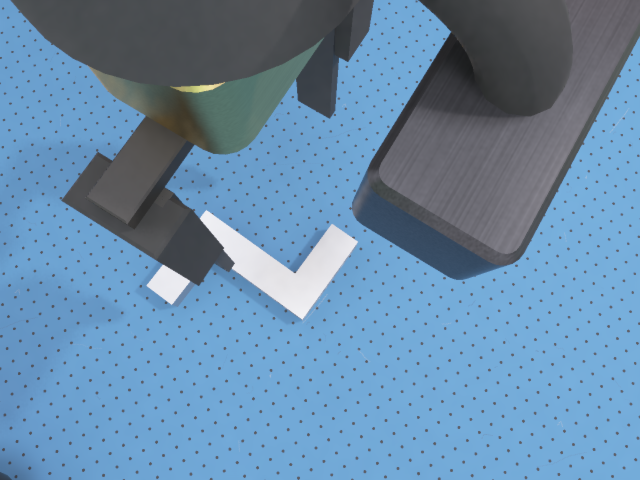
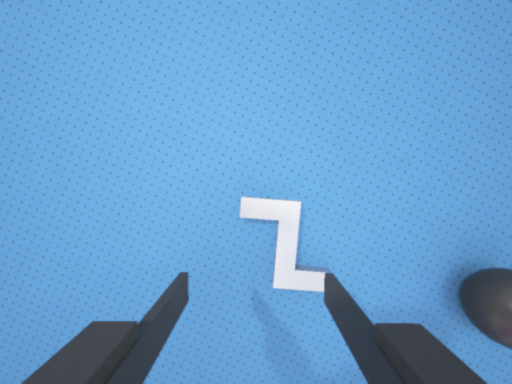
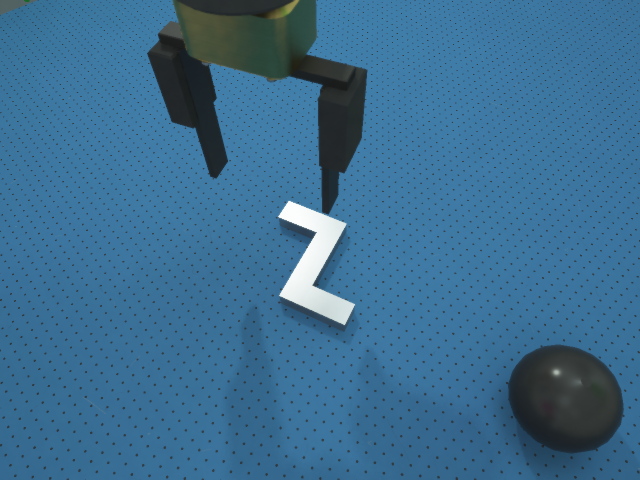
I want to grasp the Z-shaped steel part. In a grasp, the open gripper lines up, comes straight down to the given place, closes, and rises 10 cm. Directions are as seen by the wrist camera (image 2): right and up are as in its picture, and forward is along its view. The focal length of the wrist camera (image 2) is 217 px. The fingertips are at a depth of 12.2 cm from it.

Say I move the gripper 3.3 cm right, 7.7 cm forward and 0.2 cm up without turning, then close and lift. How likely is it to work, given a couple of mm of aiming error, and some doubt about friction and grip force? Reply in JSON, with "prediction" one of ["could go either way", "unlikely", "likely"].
{"prediction": "could go either way"}
